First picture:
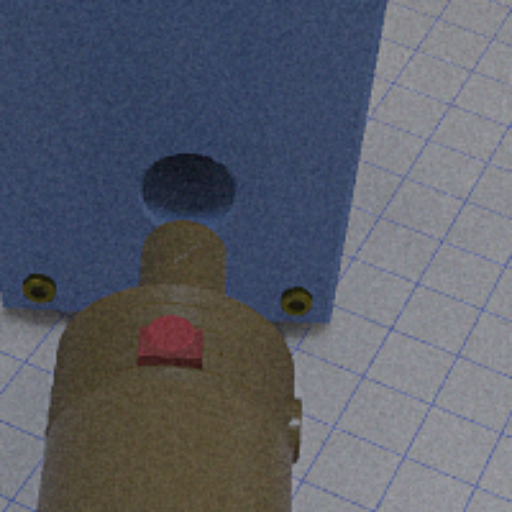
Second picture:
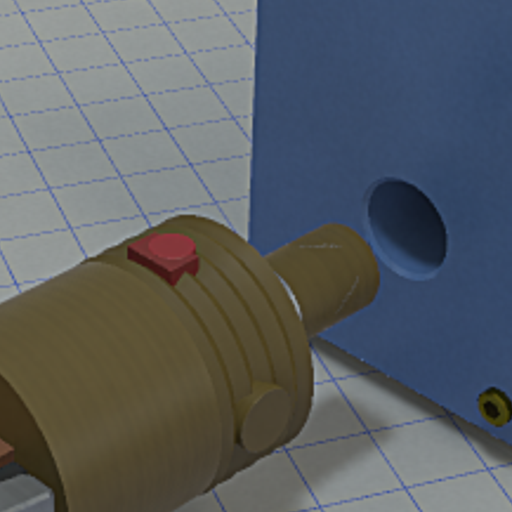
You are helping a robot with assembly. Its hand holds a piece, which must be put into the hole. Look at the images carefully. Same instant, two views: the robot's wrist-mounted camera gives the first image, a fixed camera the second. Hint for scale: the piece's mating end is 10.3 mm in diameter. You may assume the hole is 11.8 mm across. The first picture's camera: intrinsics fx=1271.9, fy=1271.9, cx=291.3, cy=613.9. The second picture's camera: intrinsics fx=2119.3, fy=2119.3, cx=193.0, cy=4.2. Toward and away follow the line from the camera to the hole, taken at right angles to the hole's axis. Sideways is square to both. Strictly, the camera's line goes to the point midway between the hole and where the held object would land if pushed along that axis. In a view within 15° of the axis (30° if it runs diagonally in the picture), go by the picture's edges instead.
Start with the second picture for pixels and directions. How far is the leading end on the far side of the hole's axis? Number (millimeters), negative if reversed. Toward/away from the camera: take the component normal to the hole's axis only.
1
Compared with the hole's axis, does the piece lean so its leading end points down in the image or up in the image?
down
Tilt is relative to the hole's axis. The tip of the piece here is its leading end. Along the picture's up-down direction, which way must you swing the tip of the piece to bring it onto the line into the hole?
Upward
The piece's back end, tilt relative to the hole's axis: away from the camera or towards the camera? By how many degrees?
away, 1°
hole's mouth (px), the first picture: [188, 194]
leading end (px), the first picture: [184, 252]
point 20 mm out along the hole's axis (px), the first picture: [186, 311]
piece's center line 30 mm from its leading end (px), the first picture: [171, 443]
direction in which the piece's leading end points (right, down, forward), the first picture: [0.01, -0.85, 0.53]
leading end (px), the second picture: [347, 264]
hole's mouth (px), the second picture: [404, 229]
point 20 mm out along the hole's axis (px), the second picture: [288, 299]
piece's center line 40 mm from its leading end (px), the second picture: [79, 411]
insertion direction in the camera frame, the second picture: [0.70, -0.32, 0.64]
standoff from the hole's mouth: 10 mm
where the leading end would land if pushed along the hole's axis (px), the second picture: [401, 231]
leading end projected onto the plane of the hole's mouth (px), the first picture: [185, 197]
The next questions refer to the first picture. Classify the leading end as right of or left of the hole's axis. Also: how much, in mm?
0 mm
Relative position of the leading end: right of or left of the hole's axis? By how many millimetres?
0 mm
